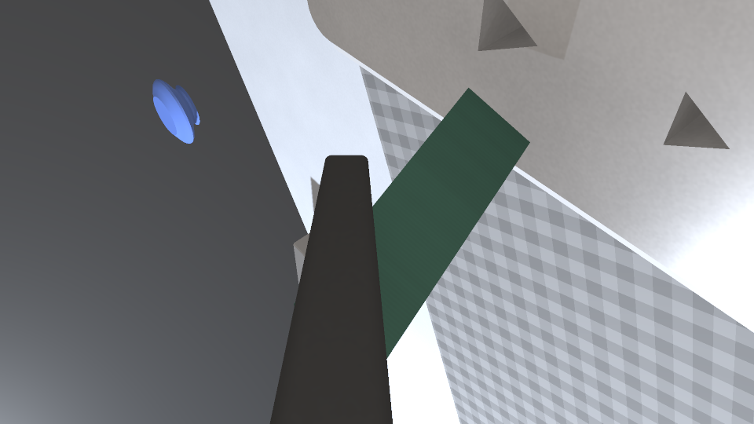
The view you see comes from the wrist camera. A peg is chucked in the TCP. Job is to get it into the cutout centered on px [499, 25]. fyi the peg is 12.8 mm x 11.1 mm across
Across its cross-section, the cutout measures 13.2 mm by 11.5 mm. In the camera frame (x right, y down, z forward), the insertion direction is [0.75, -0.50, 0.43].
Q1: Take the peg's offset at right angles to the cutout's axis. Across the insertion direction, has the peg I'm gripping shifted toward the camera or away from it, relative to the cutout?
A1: It has shifted away from the camera.
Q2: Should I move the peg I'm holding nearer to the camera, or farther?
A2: I should move it nearer.
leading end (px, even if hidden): (489, 123)
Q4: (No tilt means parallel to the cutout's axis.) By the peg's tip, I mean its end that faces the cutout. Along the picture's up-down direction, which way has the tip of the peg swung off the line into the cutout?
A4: Upward
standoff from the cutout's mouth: 9 mm
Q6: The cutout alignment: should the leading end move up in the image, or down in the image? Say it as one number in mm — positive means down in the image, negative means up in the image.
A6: -12
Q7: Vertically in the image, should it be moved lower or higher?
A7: Higher
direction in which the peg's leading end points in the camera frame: [0.53, -0.66, 0.53]
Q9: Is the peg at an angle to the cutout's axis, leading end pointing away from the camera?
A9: yes
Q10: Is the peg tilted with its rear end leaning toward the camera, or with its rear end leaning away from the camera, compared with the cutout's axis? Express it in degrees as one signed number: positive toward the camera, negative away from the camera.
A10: 9
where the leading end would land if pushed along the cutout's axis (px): (524, 100)
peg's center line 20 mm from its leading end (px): (428, 205)
